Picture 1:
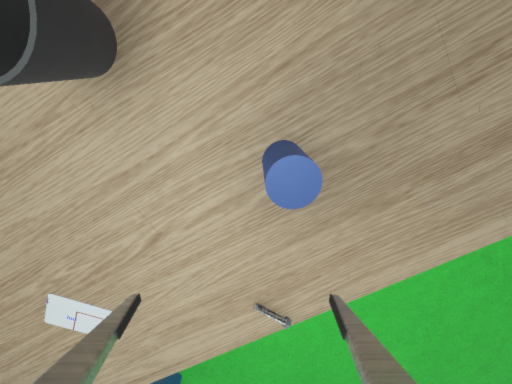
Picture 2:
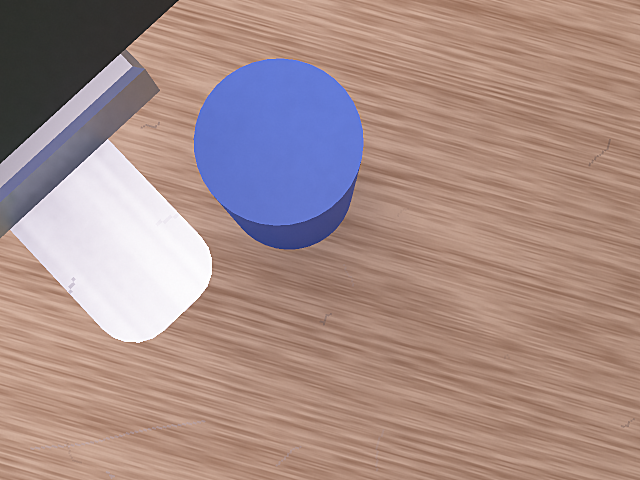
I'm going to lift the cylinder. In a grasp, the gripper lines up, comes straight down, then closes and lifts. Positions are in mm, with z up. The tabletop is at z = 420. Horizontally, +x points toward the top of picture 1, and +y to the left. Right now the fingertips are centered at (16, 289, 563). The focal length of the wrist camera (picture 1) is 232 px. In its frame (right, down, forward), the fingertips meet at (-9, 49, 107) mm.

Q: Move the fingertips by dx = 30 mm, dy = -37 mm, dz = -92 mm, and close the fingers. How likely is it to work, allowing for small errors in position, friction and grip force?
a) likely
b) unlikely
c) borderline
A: a
